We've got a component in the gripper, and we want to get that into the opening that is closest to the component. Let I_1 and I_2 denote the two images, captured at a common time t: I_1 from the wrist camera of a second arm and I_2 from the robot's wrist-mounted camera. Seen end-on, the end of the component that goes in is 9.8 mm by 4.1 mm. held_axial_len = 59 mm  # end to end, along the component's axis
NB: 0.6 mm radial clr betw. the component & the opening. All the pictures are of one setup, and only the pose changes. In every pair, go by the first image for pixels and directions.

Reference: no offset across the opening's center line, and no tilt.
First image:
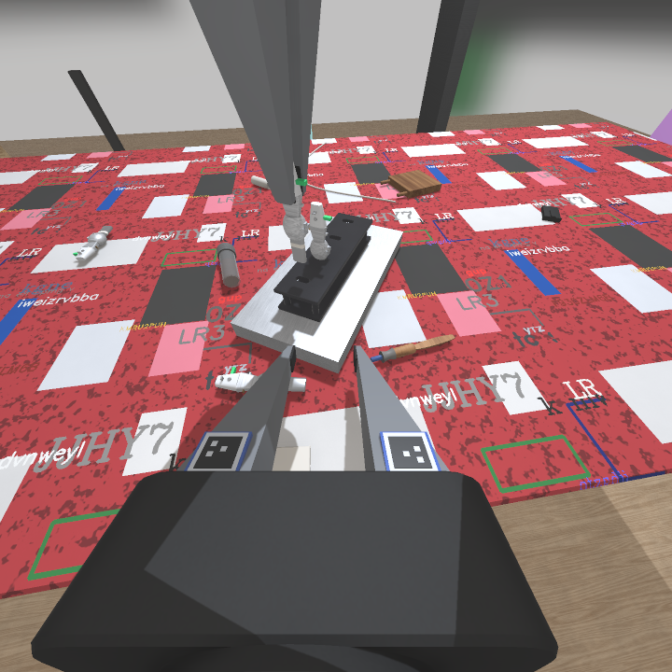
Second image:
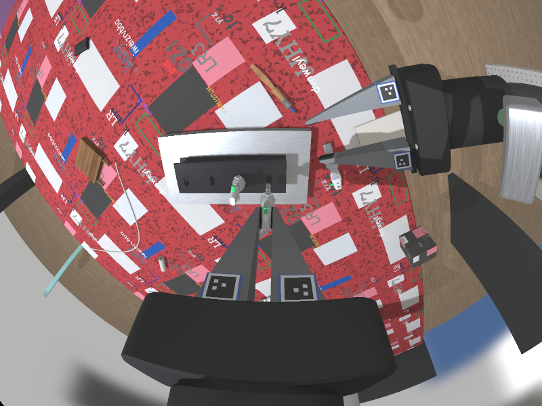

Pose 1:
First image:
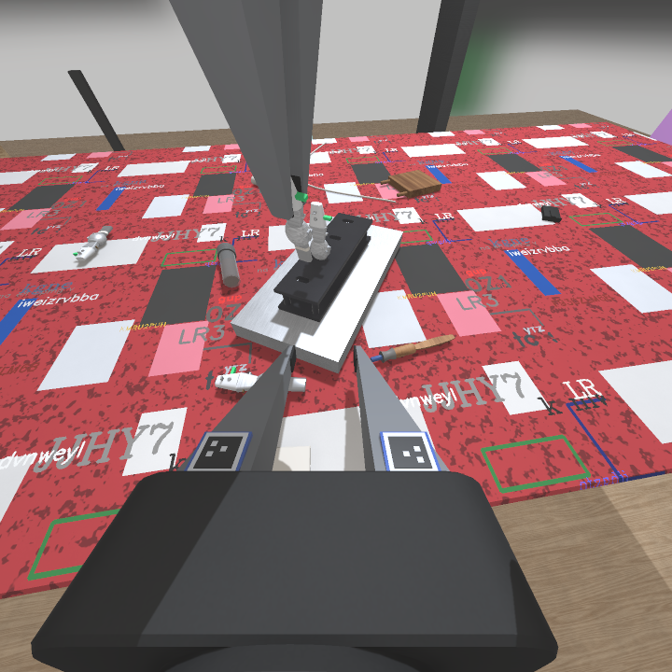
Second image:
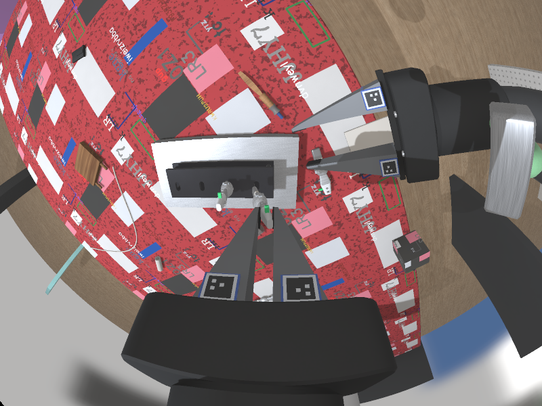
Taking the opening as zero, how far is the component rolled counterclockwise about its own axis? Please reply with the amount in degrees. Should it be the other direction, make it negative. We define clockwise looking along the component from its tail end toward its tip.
0
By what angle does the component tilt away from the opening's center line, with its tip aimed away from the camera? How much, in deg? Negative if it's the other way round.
16
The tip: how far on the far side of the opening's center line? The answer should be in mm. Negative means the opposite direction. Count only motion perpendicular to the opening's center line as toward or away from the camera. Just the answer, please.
-2.5
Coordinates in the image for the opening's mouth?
(302, 279)
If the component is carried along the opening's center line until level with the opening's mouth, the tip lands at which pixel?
(308, 281)
